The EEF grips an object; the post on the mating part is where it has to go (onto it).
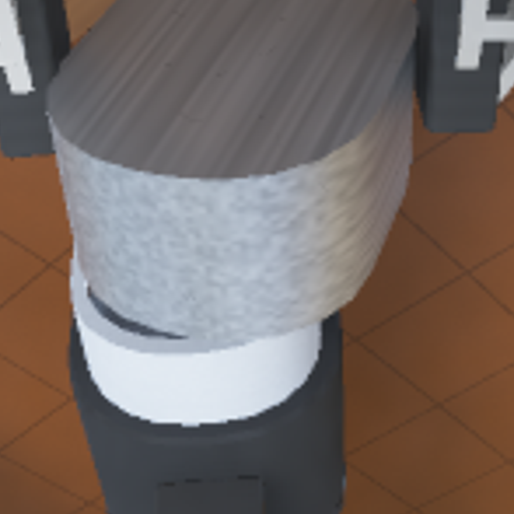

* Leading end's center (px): [248, 201]
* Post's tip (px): [193, 231]
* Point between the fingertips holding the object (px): [246, 108]
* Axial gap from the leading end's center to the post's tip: 5.0 mm
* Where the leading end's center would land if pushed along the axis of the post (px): [252, 238]

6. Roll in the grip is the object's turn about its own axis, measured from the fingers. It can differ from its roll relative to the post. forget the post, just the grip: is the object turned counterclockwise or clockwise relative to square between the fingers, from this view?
clockwise

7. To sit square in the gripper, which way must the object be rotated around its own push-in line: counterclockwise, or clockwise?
It must be rotated counterclockwise, by 22 degrees.

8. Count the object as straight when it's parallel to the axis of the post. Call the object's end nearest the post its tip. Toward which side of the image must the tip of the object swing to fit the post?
Right

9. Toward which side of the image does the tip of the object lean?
Left

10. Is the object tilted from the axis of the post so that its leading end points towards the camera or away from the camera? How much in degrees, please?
0°

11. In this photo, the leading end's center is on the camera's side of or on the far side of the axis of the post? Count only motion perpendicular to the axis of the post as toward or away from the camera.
Camera's side

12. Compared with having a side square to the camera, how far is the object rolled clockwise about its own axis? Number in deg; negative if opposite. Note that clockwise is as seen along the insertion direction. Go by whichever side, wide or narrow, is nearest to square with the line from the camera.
22

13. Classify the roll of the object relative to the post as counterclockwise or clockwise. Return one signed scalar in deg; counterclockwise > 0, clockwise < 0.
-22

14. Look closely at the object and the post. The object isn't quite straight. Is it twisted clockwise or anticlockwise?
clockwise

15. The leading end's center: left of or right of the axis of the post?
Right

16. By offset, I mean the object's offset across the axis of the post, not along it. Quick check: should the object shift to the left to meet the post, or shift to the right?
It should shift to the left.
